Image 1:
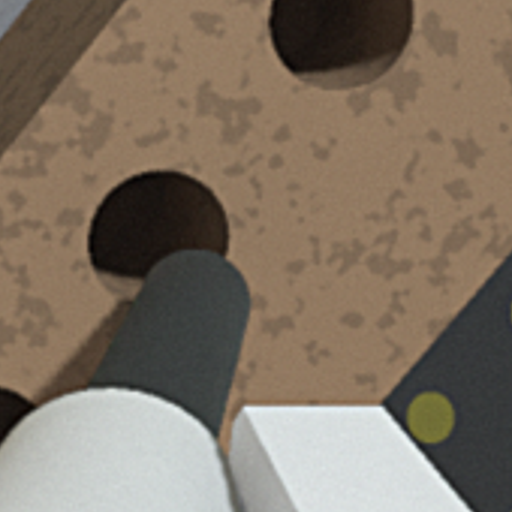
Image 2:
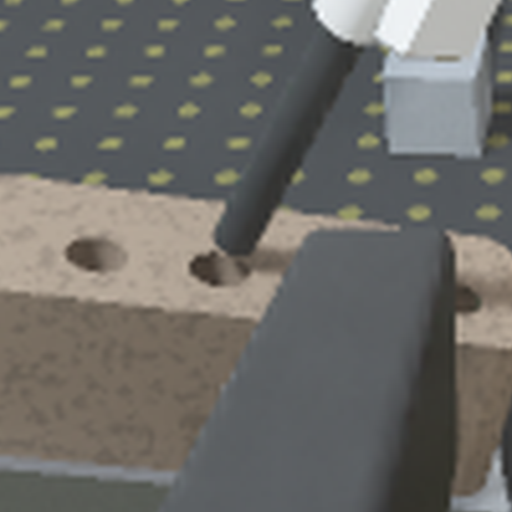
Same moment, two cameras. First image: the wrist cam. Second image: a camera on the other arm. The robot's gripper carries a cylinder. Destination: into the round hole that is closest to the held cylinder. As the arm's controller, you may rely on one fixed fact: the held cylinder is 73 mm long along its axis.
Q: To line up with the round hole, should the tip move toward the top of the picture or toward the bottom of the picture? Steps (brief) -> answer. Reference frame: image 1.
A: Tip at x=194, y=303, round hole at x=158, y=240
Gap along the axis ≈ 3.4 mm
Pushed straight in, it lands at x=182, y=292
Its miss has a component of 52.2 px toward the bottom of the picture
Scale that way ≈ 15.03 px/mm
Offset = 52.2 / 15.03 = 3.5 mm
So: up
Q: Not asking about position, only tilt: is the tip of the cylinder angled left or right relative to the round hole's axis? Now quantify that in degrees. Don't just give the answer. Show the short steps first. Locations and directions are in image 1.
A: Tip at x=194, y=303
30 mm back along its center line: x=151, y=413
If it were straight, that would be at x=334, y=426
The difference has a component of 176.5 px left
At about 19.9 px/mm, that's 176.5 / 19.9 = 8.9 mm
Its tail end leans asin(8.9 / 30) = 17° that way, so its tip points right
So: 17° right
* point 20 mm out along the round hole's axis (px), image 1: x=235, y=302
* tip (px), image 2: x=234, y=239
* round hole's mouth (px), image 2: x=219, y=269
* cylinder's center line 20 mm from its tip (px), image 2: x=280, y=152
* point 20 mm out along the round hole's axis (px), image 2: x=242, y=157
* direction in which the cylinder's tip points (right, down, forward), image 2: [-0.45, 0.67, 0.59]
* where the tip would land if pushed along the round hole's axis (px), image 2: x=230, y=258
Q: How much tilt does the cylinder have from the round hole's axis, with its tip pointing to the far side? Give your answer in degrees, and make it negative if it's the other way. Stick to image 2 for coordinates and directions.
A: 13
